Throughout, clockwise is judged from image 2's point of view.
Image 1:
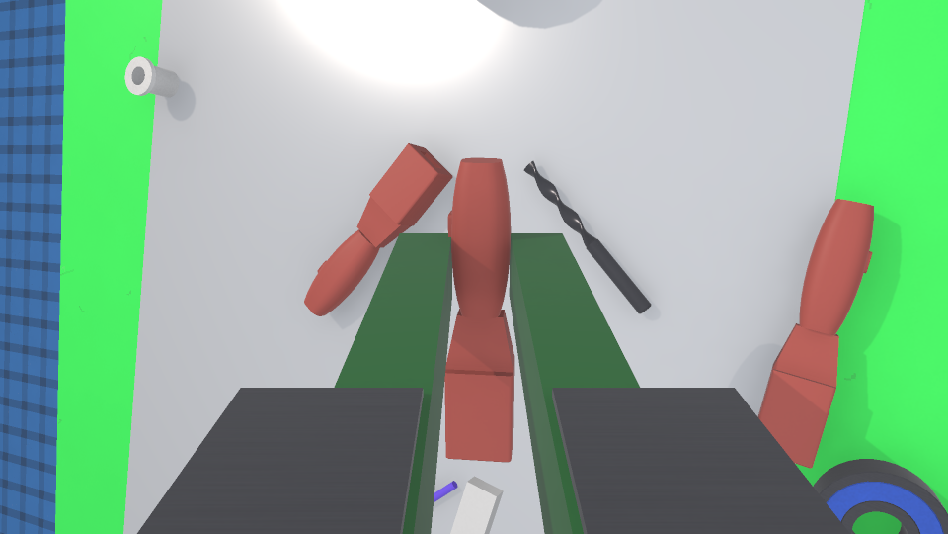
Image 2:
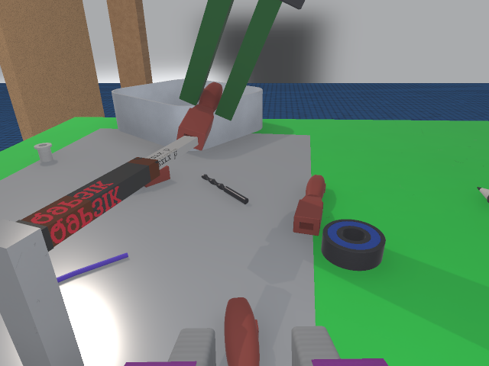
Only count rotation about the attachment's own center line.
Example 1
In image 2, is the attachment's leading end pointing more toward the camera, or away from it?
toward
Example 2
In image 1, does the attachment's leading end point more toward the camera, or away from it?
away
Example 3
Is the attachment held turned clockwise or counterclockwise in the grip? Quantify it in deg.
counterclockwise, 6°
